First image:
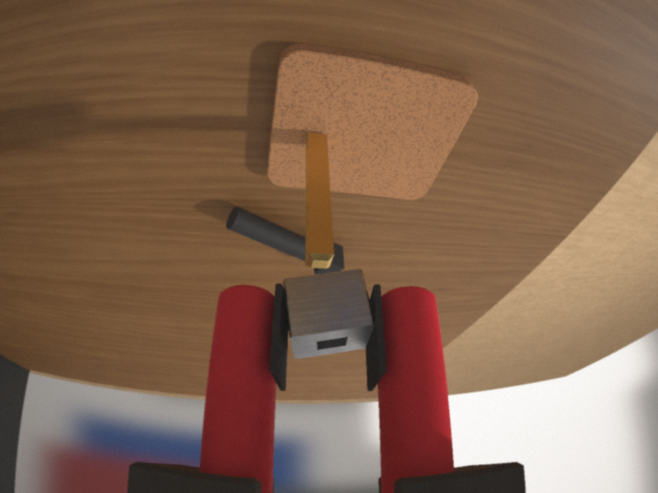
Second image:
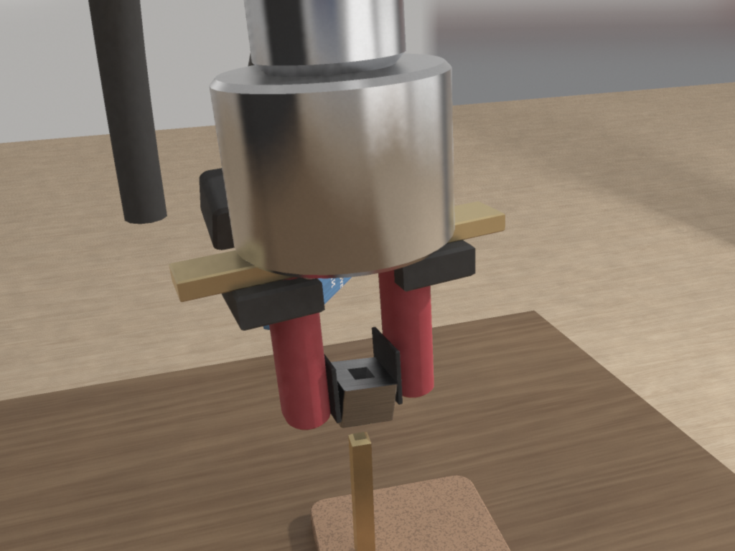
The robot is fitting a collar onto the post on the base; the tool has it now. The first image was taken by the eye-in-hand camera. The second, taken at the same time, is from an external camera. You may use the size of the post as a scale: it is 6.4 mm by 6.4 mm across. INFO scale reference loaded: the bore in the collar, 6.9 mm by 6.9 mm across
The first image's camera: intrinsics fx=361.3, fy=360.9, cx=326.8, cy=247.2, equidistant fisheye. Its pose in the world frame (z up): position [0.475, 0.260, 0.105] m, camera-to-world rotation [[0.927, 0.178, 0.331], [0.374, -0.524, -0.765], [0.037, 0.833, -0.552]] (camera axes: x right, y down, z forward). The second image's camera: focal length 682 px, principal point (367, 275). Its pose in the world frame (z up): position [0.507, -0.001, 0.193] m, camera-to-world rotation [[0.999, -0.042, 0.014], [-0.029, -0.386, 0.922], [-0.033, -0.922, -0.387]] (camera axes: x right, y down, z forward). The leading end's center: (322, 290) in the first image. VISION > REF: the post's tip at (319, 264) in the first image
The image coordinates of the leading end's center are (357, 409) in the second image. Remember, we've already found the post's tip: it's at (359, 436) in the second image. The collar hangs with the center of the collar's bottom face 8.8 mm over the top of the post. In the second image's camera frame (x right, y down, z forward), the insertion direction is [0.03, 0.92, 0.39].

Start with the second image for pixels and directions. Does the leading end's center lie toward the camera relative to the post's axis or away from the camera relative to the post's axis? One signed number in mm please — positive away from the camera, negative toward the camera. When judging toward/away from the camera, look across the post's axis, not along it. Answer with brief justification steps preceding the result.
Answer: The second image: leading end at (357, 409), post at (359, 436)
The first image: leading end at (322, 290), post at (319, 264)
Let g be the gap along the axis, d the offset away from the second image's camera, and s the offset to the right in the second image
s ≈ -0.4 mm
In the second image it looks 8.5 mm out along the axis: 0.81 g + 0.59 d = 8.5
In the first image it looks 6.4 mm out along the axis: 0.86 g - 0.48 d + 0.19 s = 6.4
Solving: g = 8.8 mm, d = 2.3 mm
Answer: 2.3
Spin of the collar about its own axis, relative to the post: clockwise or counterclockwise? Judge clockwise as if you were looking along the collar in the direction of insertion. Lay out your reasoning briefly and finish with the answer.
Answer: Across its leading end, its midline runs from (331, 413) to (382, 406)
Matched to the post, that would run from (330, 410) to (383, 408)
So it's rolled about 10° counterclockwise
Answer: Counterclockwise
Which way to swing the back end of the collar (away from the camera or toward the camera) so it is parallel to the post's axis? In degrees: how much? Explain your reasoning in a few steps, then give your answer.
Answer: If it were straight, the collar would be seen about 56° from end-on
It's seen about 58° from end-on
Its back end leans 58 - 56 = 2° away from the camera, so its leading end points toward the camera
Answer: Toward, 2 degrees
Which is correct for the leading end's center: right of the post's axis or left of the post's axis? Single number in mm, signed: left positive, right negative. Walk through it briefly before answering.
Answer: Leading end at (357, 409), post at (359, 436)
Gap along the axis ≈ 8.8 mm
Pushed straight on, it lands at (358, 432)
Its miss has a component of 1.2 px left
Scale that way ≈ 3.03 px/mm
Offset = 1.2 / 3.03 = 0.4 mm
Answer: 0.4
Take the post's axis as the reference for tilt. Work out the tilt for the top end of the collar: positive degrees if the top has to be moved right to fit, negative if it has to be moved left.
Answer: -8°
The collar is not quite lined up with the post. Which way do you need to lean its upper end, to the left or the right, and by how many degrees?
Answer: To the left, 8°
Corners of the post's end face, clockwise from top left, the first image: (313, 259), (328, 260), (325, 268), (311, 267)
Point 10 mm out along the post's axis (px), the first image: (320, 299)
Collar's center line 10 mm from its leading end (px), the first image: (329, 329)
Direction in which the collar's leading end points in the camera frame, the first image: [-0.17, -0.84, 0.52]
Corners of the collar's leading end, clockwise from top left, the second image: (322, 398), (371, 392), (393, 421), (341, 429)
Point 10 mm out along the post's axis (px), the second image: (358, 410)
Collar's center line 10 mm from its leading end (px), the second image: (360, 383)
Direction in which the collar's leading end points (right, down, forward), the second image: [-0.10, 0.93, 0.36]
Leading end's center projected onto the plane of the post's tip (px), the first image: (321, 259)
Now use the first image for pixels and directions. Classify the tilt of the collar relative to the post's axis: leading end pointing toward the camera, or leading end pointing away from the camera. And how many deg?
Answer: Toward, 2 degrees
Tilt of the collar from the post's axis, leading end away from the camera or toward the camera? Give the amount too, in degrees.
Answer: Toward, 2 degrees
